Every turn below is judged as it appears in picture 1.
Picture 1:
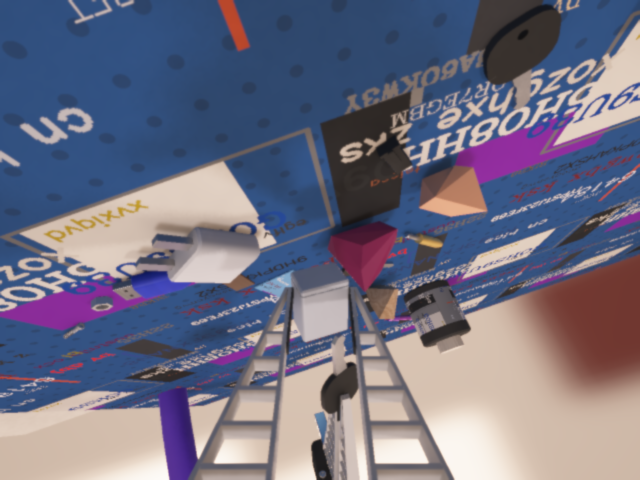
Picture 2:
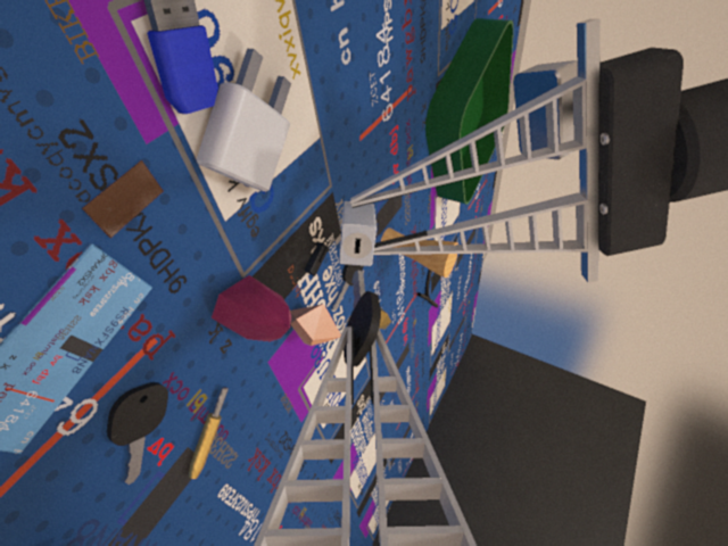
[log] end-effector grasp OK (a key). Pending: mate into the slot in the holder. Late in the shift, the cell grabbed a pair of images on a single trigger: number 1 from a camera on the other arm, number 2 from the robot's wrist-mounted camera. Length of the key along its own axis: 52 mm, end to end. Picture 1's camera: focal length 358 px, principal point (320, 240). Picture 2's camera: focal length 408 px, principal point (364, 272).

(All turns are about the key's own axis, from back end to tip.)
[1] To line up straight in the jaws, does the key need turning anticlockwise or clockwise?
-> Clockwise
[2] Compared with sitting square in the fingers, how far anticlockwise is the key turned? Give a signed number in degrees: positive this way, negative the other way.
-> 25.1
